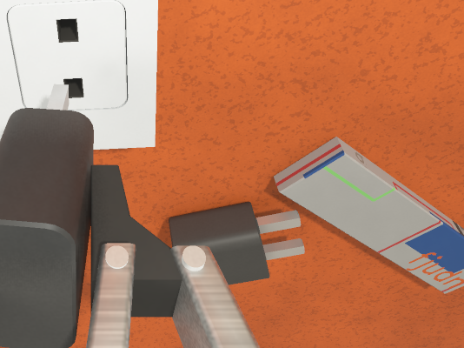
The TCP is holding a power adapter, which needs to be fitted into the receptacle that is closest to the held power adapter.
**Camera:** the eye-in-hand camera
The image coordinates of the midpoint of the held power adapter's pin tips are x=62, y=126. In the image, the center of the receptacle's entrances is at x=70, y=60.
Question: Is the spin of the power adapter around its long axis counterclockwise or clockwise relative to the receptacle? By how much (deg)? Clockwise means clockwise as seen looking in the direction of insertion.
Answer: 4° clockwise
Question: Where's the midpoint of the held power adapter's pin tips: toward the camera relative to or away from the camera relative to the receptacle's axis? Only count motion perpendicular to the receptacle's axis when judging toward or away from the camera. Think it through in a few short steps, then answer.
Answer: Leading end at x=62, y=126, receptacle at x=70, y=60
Gap along the axis ≈ 18.4 mm
Pushed straight in, it lands at x=64, y=82
Its miss has a component of 22.4 px away from the camera
Scale that way ≈ 2.53 px/mm
Offset = 22.4 / 2.53 = 8.9 mm
Final answer: away
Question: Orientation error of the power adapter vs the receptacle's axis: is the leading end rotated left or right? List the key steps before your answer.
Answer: Leading end at x=62, y=126
50 mm back along its center line: x=26, y=274
If it were straight, that would be at x=55, y=301
The difference has a component of 28.8 px left
At about 4.92 px/mm, that's 28.8 / 4.92 = 5.9 mm
Its rear end leans asin(5.9 / 50) = 7° that way, so its leading end points right
Final answer: right
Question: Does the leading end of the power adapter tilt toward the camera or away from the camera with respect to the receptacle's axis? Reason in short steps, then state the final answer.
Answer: If it were straight, the power adapter would be seen about 46° from end-on
It's seen about 37° from end-on
Its rear end leans 46 - 37 = 9° toward the camera, so its leading end points away from the camera
Final answer: away
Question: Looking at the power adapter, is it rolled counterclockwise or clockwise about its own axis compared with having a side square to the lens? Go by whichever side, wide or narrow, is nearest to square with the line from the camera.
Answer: counterclockwise
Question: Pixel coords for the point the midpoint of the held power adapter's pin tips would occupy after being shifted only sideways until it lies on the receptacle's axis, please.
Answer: x=69, y=104
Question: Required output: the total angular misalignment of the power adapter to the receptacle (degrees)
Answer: 12
